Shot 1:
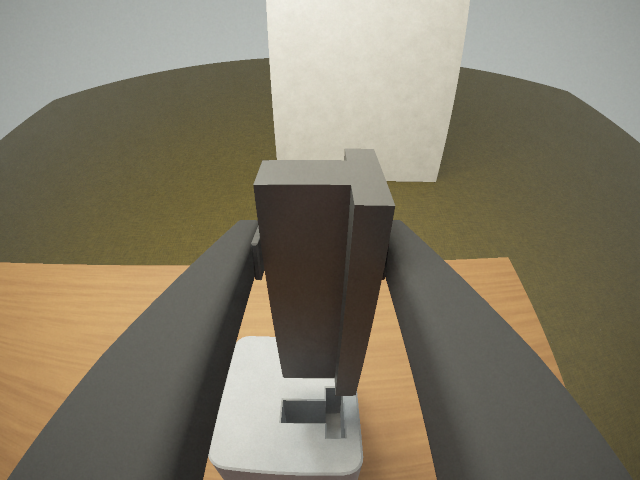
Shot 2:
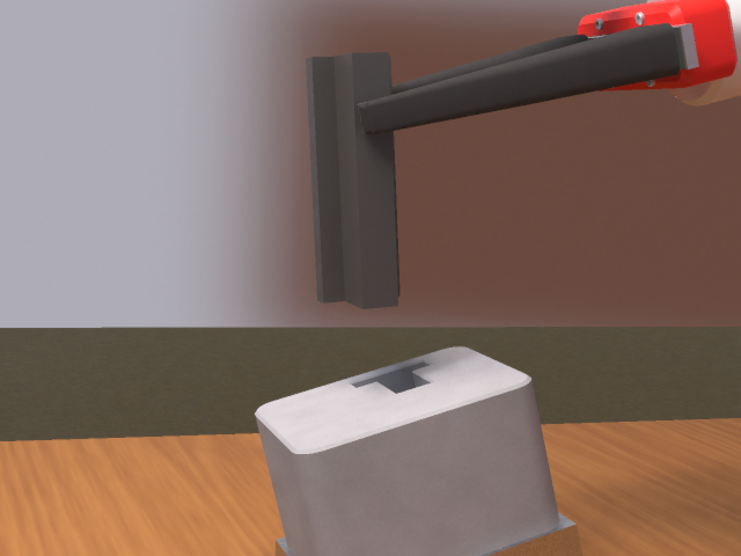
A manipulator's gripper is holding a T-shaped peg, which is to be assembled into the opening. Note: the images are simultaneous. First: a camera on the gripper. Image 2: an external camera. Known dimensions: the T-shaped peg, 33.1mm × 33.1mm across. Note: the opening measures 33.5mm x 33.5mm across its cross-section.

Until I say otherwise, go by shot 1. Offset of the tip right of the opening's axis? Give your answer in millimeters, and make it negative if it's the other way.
3.4

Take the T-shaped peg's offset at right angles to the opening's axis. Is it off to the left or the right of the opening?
right
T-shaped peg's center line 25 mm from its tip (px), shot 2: (365, 240)
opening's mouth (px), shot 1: (312, 411)
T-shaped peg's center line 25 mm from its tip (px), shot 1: (319, 335)
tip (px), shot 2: (367, 302)
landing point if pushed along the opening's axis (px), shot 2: (385, 381)
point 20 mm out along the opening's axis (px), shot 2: (390, 332)

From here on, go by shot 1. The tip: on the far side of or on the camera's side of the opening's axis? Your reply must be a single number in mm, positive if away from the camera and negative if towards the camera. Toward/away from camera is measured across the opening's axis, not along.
5.5

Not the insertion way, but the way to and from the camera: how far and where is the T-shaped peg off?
5.5 mm too far from the camera
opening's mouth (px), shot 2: (400, 379)
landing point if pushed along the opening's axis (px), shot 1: (318, 402)
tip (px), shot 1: (318, 364)

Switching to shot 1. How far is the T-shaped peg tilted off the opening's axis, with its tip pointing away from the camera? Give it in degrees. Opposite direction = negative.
10.6

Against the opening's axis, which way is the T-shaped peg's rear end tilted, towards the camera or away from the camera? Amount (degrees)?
10.6° towards
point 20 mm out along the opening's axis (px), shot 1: (312, 390)
